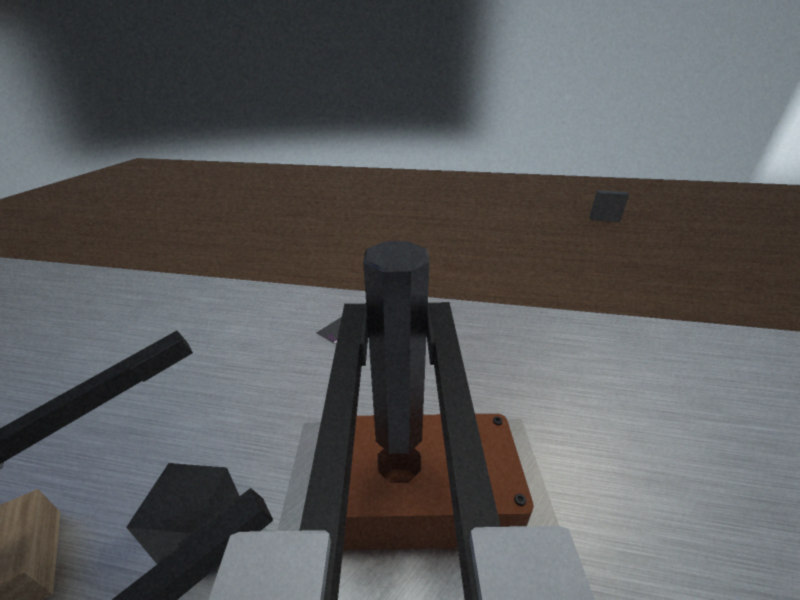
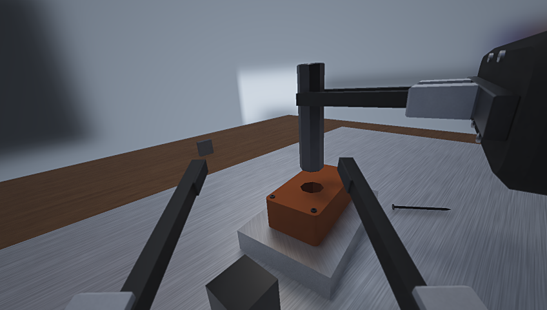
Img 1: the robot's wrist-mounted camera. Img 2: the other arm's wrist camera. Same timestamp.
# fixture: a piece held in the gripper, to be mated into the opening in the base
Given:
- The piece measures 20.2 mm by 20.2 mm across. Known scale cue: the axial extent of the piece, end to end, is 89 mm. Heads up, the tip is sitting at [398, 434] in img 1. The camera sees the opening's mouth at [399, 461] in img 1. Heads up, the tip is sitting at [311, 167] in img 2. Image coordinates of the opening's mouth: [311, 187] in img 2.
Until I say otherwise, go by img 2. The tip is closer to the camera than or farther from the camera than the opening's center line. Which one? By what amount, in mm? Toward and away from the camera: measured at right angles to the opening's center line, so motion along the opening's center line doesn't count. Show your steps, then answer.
Img 2: tip at [311, 167], opening at [311, 187]
Img 1: tip at [398, 434], opening at [399, 461]
Let g be the gap along the axis, d the offset away from img 2's camera, and s the offset to the right in img 2
s ≈ -0.1 mm
In img 2 it looks 17.9 mm out along the axis: 0.88 g + 0.48 d = 17.9
In img 1 it looks 0.0 mm across the axis (right is positive): 0.88 d + 0.47 s = 0.0
Solving: g = 20.3 mm, d = 0.1 mm
Final answer: Farther, 0.1 mm

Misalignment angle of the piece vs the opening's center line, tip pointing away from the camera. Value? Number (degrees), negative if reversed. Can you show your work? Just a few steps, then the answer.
If it were straight, the piece would be seen about 66° from end-on
It's seen about 66° from end-on
Its upper end leans 66 - 66 = 0°
Final answer: 0
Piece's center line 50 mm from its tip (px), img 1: [397, 348]
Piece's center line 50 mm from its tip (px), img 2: [311, 113]
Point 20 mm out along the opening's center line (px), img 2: [311, 168]
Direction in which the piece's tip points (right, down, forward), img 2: [0.07, 0.93, 0.35]
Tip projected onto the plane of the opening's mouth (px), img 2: [311, 187]
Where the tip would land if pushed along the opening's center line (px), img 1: [399, 461]
